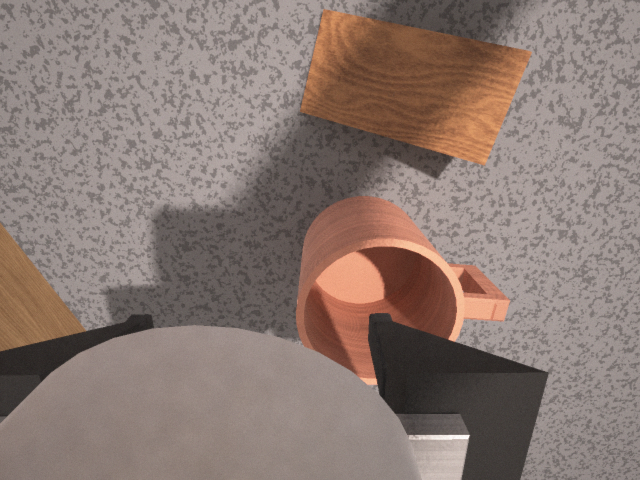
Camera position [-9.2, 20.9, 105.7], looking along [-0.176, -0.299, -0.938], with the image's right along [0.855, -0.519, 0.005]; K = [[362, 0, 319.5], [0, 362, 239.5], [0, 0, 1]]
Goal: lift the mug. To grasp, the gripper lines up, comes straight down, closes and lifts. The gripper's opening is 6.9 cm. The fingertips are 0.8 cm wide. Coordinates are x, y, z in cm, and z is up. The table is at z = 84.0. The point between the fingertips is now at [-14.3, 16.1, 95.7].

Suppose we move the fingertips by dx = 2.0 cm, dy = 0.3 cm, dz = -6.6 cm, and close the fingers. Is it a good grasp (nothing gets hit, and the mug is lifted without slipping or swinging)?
No

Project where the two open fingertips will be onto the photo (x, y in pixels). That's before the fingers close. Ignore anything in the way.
[240, 226] and [383, 225]

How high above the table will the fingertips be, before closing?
5.1 cm

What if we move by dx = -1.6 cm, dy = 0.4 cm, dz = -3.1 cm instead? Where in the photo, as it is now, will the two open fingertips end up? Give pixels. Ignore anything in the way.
[150, 295] and [319, 294]

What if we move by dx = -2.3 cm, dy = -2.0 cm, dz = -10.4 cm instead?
[218, 272] and [330, 271]

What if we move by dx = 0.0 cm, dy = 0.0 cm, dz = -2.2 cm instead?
[179, 295] and [360, 294]

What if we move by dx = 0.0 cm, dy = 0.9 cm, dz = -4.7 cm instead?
[187, 251] and [344, 251]

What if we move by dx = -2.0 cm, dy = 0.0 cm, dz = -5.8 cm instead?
[173, 277] and [316, 277]

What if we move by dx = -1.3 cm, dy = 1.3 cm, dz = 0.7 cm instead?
[82, 330] and [312, 329]

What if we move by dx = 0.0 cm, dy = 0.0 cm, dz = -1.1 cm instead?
[168, 309] and [364, 308]
